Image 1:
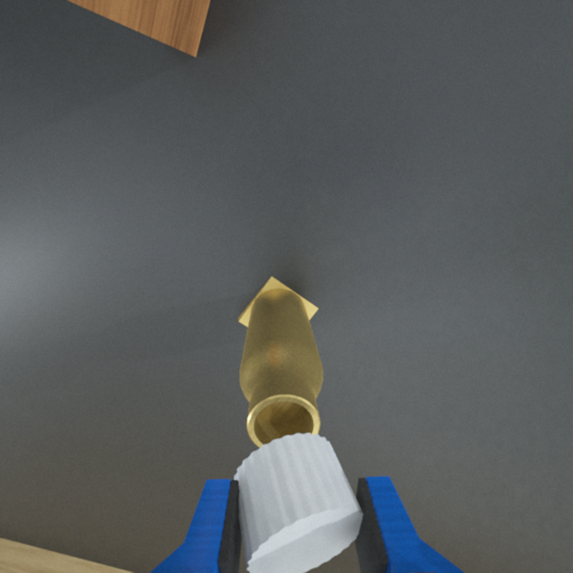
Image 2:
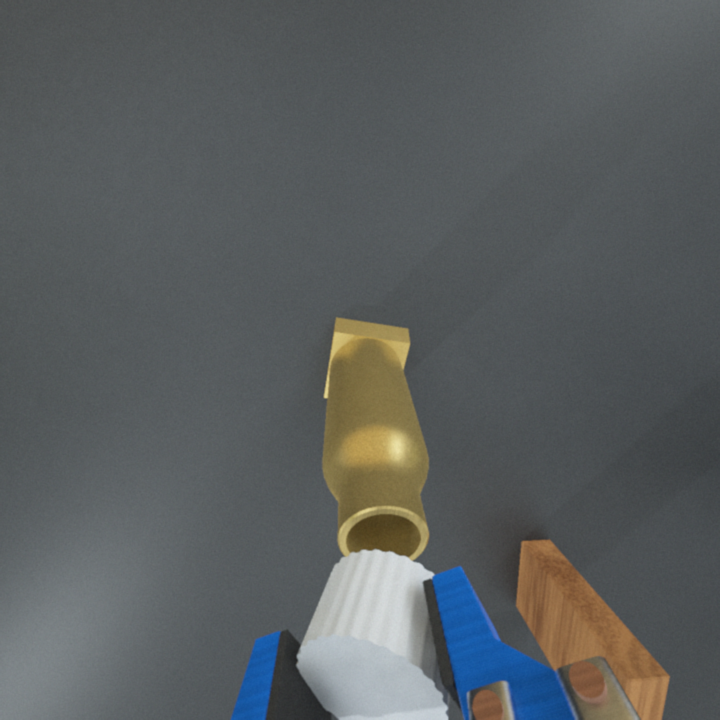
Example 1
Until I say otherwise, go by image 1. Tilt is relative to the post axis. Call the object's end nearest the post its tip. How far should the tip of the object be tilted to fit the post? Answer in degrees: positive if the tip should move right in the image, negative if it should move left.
+15°
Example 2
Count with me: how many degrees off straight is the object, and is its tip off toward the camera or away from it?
13 degrees, toward the camera.
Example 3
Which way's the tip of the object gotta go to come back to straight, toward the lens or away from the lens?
Away
